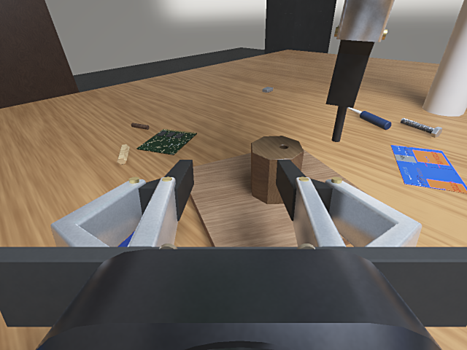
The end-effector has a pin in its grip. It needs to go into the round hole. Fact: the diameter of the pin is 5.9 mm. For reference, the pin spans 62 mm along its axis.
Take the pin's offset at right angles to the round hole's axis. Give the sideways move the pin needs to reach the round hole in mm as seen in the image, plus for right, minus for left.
-38 mm
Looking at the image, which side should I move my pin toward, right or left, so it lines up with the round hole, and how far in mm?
Left, 38 mm
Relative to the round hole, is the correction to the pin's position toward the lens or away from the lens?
Away from the lens
